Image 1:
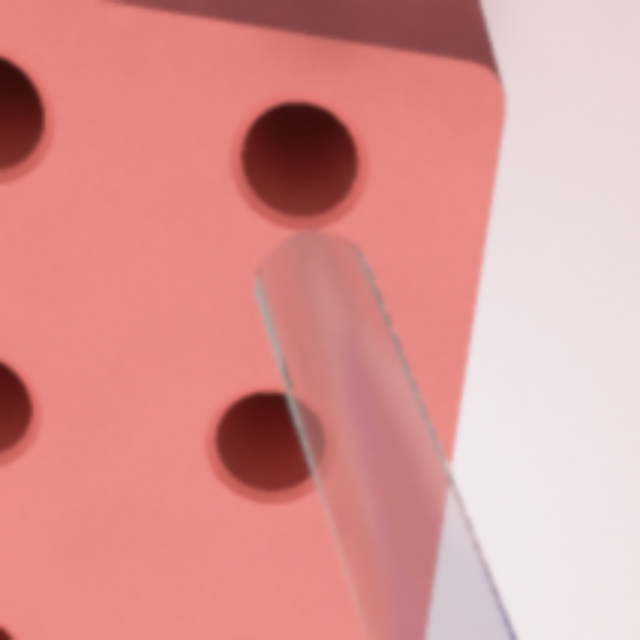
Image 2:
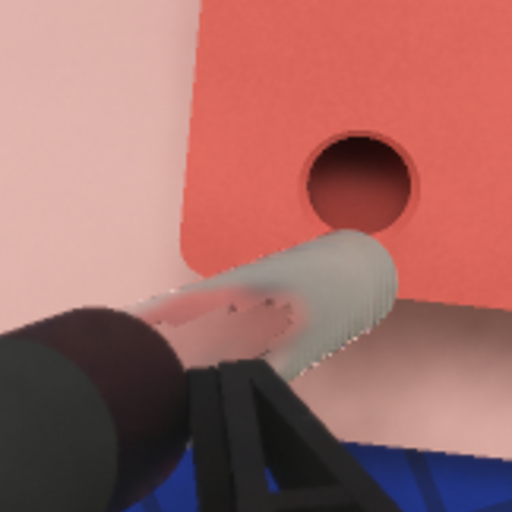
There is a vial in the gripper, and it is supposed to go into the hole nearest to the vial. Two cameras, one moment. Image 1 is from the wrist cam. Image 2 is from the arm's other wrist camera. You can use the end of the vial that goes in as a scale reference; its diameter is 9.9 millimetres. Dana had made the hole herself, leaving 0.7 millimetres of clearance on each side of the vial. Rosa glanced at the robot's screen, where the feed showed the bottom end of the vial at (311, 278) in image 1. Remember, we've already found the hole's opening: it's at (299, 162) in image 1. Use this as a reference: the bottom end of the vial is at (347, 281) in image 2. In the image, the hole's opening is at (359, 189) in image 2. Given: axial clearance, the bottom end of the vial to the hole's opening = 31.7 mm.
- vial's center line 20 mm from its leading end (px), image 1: (362, 419)
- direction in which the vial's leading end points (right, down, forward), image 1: [-0.30, -0.69, 0.66]
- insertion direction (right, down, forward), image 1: [-0.12, -0.51, 0.85]
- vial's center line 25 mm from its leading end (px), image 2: (287, 311)
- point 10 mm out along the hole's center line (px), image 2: (360, 217)
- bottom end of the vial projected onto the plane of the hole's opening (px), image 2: (344, 182)
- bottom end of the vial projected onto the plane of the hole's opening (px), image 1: (316, 171)
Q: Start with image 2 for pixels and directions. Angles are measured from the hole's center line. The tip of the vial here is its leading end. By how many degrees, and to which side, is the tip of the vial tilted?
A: 11° to the right
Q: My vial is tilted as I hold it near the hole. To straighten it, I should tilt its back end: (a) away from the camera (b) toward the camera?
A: a
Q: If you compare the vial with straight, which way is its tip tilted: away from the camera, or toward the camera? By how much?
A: Away from the camera, 14 degrees
